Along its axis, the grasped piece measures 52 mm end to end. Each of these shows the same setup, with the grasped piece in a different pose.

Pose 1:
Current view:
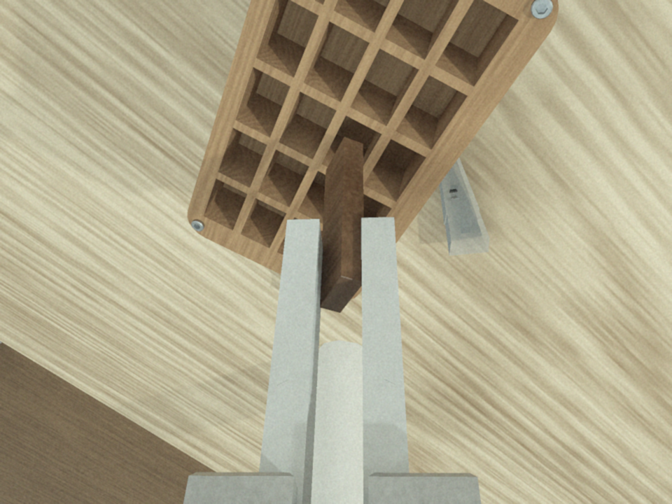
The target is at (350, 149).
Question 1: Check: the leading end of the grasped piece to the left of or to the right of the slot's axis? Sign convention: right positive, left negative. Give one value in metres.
-0.0010
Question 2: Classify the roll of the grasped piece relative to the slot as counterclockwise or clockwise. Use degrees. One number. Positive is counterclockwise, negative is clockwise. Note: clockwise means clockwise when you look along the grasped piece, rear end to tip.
-1
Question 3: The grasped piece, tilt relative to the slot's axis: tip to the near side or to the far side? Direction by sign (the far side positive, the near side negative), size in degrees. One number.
-2
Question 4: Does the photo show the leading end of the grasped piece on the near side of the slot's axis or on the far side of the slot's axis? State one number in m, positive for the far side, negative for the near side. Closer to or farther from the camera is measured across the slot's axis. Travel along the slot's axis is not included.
-0.0015
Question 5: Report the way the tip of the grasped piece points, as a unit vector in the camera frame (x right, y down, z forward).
[0.02, -0.76, 0.65]

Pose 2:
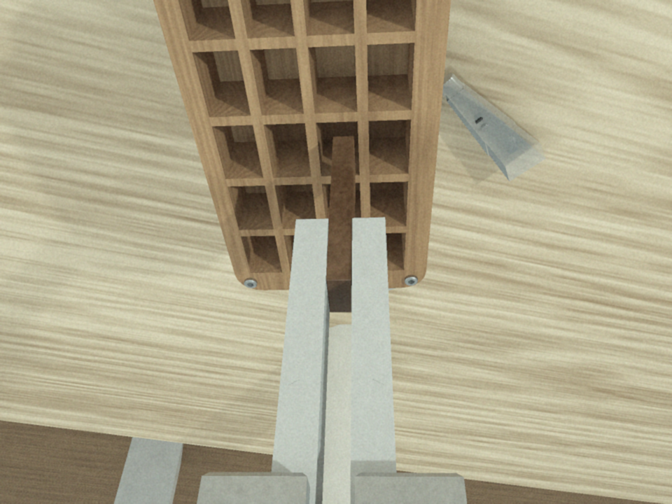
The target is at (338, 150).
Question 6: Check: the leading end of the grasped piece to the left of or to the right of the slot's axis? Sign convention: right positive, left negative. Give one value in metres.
0.0019
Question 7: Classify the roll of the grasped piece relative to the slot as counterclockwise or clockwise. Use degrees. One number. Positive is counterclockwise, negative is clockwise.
0
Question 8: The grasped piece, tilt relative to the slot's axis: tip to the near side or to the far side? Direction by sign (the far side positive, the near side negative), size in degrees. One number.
-3
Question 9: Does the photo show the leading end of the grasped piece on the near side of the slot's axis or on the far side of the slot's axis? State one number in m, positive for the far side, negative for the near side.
0.0003
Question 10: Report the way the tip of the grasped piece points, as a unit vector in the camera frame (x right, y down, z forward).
[0.03, -0.78, 0.63]

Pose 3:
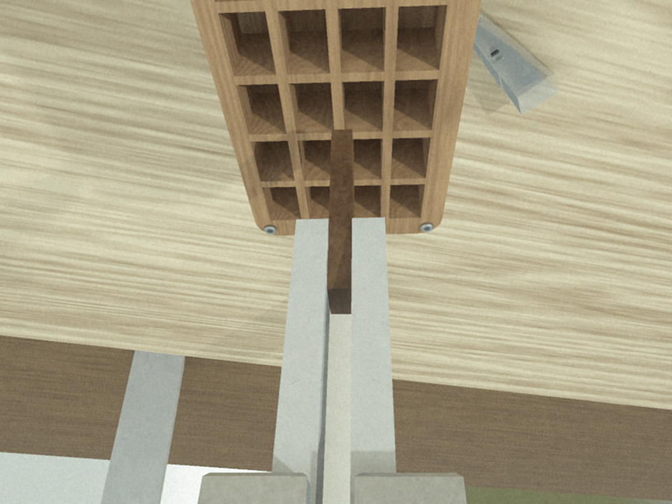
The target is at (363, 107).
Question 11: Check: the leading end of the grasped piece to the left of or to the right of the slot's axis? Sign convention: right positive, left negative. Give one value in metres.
-0.0060
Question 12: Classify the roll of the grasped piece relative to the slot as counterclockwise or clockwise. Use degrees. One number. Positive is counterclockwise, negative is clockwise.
1
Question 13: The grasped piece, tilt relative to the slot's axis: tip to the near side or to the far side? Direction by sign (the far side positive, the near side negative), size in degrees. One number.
0
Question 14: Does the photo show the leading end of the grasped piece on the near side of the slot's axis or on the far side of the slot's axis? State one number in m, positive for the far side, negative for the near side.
0.0038
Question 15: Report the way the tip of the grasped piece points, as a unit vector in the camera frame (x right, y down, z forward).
[0.02, -0.84, 0.54]

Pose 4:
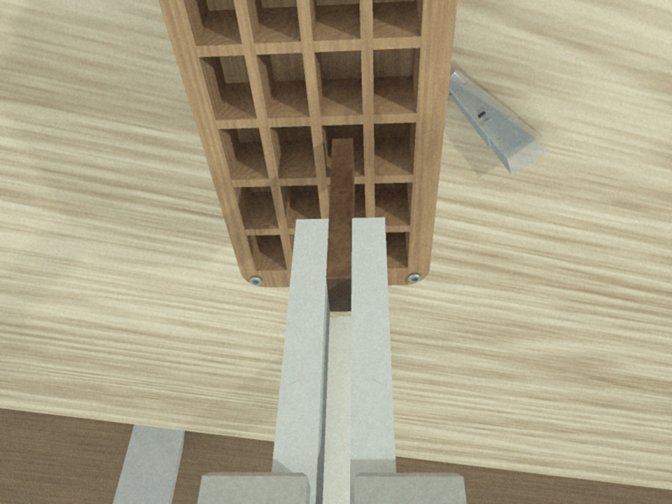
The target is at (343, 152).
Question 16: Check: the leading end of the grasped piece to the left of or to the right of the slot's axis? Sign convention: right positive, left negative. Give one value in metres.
0.0000
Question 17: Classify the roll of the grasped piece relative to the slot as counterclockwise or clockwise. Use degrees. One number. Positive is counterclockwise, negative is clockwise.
0
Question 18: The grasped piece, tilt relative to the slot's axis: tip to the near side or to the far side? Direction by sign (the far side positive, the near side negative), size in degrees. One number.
0
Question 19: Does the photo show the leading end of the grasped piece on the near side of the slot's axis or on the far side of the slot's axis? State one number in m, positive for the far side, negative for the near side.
0.0000
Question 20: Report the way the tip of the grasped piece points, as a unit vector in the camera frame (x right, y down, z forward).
[0.02, -0.76, 0.65]

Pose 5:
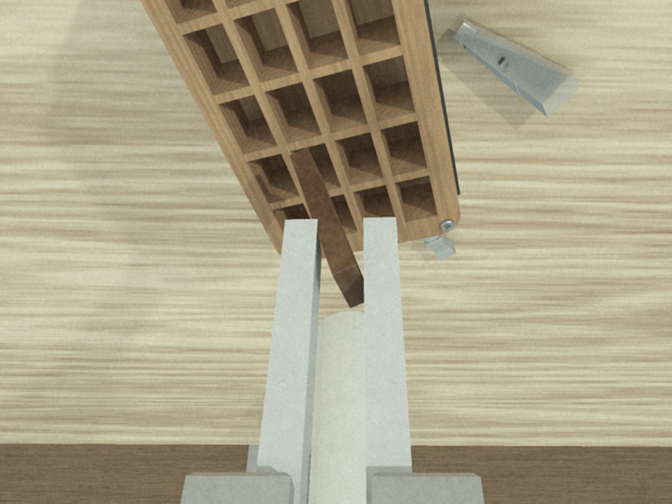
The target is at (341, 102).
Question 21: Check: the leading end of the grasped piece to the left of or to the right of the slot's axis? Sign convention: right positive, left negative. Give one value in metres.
-0.0102
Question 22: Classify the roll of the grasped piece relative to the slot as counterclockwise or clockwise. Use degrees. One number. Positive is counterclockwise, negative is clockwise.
2
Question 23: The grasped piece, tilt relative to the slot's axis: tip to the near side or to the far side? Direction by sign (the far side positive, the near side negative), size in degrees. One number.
5
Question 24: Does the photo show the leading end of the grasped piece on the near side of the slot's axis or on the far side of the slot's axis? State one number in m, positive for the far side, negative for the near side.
0.0130
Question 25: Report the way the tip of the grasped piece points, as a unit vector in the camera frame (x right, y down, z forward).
[-0.25, -0.66, 0.71]
